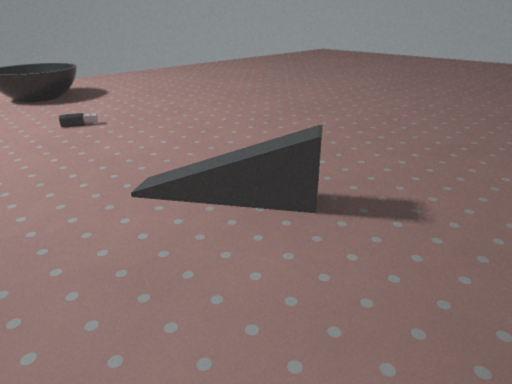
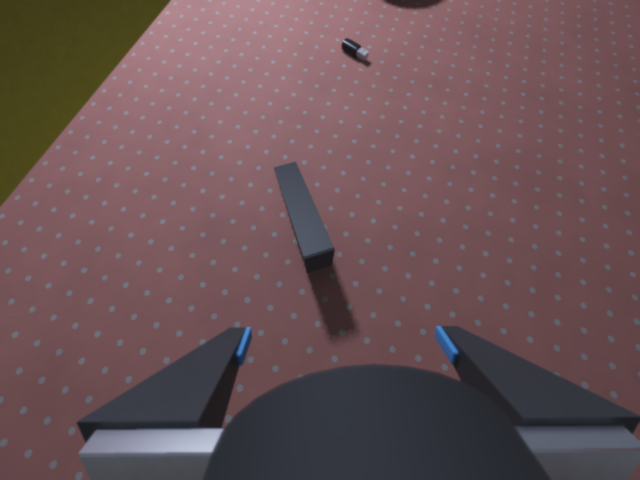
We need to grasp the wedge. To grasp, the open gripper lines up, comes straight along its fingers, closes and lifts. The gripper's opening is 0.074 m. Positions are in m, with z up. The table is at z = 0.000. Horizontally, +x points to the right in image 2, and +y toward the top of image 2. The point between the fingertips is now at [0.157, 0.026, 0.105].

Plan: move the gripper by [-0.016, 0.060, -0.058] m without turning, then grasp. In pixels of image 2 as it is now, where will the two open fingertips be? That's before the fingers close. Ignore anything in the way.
[256, 240] and [364, 239]

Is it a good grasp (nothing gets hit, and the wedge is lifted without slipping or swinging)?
No.

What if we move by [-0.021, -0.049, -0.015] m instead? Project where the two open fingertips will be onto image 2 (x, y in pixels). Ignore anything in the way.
[195, 466] and [384, 464]

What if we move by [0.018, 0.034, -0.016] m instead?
[300, 261] and [447, 260]

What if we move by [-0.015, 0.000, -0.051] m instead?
[246, 333] and [372, 332]

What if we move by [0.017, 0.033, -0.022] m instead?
[300, 266] and [440, 265]

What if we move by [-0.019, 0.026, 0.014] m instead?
[201, 258] and [391, 257]

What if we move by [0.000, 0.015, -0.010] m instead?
[259, 298] and [421, 297]

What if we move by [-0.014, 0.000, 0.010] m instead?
[207, 331] and [407, 330]

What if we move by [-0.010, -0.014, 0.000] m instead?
[222, 370] and [414, 369]
